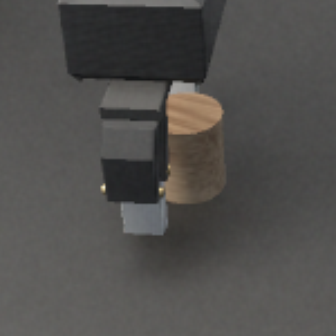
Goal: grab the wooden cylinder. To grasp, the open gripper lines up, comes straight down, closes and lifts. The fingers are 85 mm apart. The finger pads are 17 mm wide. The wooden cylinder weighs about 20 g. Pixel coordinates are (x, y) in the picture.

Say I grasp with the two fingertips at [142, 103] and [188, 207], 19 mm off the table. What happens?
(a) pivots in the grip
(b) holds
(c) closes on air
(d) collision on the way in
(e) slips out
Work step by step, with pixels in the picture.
Way in: clear.
The fingers overlap it by 19 mm from their tips.
Width at the pads: 32 mm
Once gripped, the pads press on it about 10° from head-on.
Weight: about 20 g
Center of mass: [187, 148], 10 mm horizontally from the middle of where it's gripped
The pads can hold that.
Answer: b
